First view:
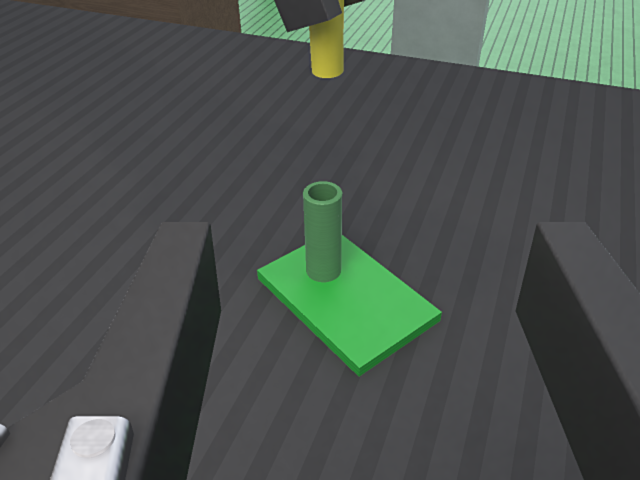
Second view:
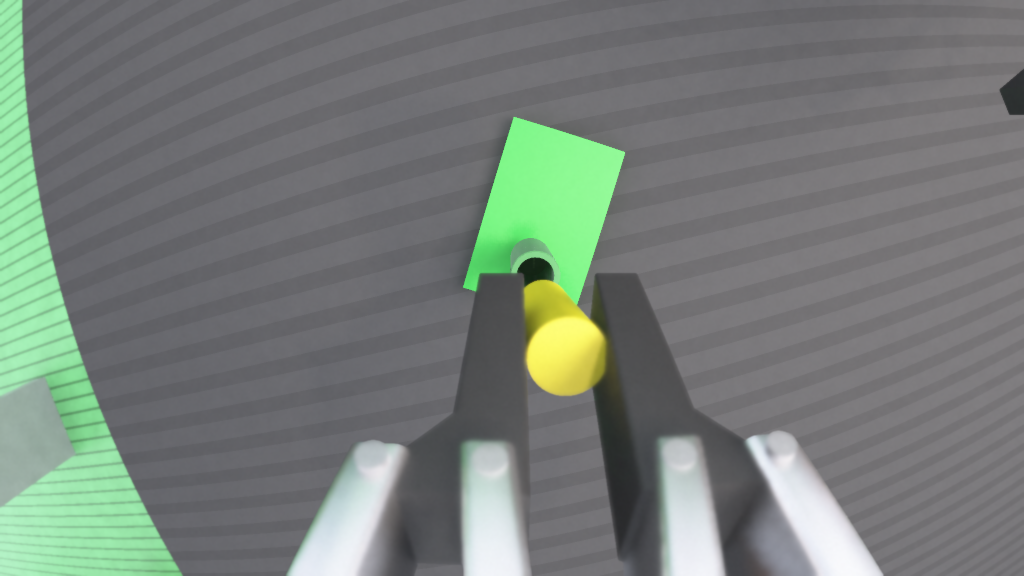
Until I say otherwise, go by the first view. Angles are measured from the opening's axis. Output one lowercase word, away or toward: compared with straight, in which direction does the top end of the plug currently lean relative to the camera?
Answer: toward

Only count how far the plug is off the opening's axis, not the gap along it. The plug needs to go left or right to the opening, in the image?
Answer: Left

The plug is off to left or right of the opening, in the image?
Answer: Right

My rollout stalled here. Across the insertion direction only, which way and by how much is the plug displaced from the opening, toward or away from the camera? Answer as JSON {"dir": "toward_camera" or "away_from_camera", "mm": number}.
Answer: {"dir": "toward_camera", "mm": 0.9}

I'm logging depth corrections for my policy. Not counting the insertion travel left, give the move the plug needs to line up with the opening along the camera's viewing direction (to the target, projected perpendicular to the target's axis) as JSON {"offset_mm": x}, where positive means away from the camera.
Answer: {"offset_mm": 0.9}

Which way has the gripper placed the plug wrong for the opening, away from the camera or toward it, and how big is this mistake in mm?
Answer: Toward the camera, 0.9 mm.
